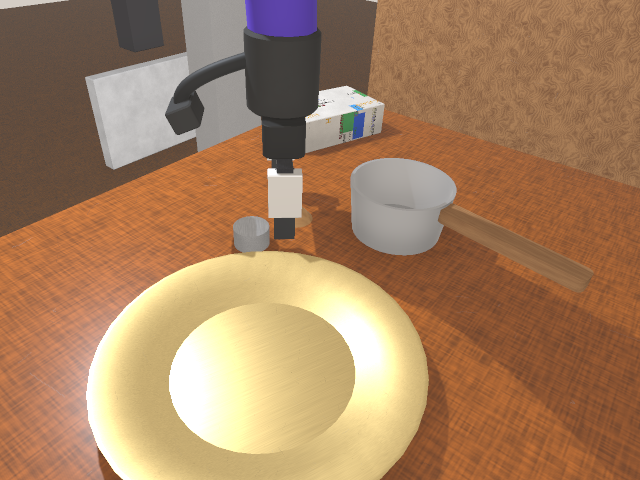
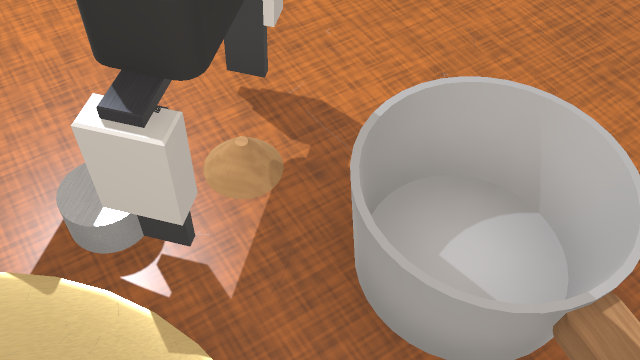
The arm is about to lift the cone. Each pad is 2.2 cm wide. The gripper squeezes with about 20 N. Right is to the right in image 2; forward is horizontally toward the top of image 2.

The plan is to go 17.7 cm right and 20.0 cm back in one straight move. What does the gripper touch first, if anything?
The pan
